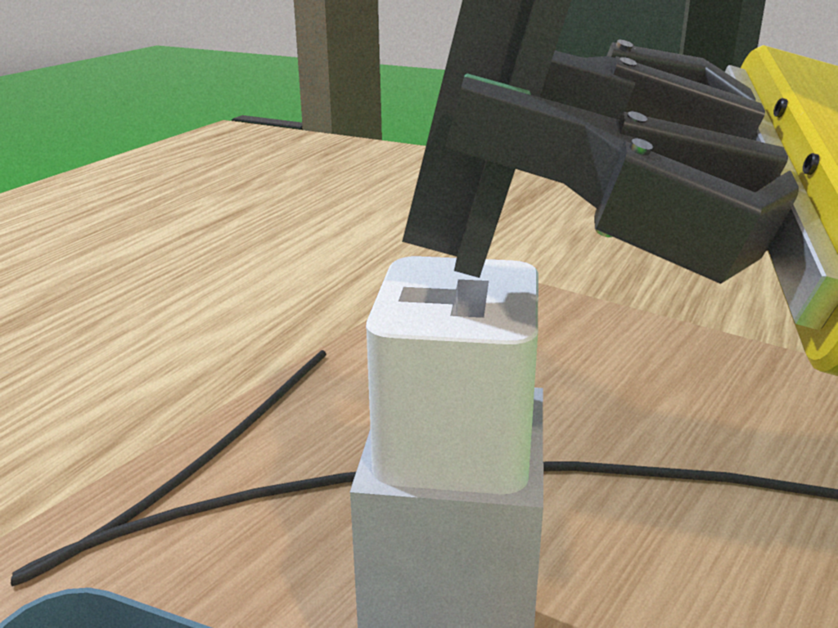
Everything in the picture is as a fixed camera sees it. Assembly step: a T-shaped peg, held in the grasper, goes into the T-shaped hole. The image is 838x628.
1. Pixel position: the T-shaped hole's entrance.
[443, 296]
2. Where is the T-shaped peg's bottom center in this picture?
[443, 245]
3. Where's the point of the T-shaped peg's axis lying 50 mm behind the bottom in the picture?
[491, 80]
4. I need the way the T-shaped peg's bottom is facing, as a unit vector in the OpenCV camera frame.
[-0.22, 0.77, 0.60]
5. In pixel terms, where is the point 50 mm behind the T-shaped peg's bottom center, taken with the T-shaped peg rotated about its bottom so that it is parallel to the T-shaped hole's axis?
[445, 65]
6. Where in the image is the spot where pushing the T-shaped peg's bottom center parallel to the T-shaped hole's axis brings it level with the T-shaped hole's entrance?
[443, 296]
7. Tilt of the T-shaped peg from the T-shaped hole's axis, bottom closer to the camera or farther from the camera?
Farther
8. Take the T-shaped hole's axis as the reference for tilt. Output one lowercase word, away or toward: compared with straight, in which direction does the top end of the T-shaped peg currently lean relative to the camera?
toward
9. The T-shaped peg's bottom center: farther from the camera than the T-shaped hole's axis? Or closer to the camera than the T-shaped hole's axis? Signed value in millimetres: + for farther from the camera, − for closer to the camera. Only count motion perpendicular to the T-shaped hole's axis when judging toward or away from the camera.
-0.4
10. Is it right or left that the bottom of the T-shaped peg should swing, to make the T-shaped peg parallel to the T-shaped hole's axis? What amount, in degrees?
Right, 13 deg
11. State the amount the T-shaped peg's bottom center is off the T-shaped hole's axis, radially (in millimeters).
0.5 mm
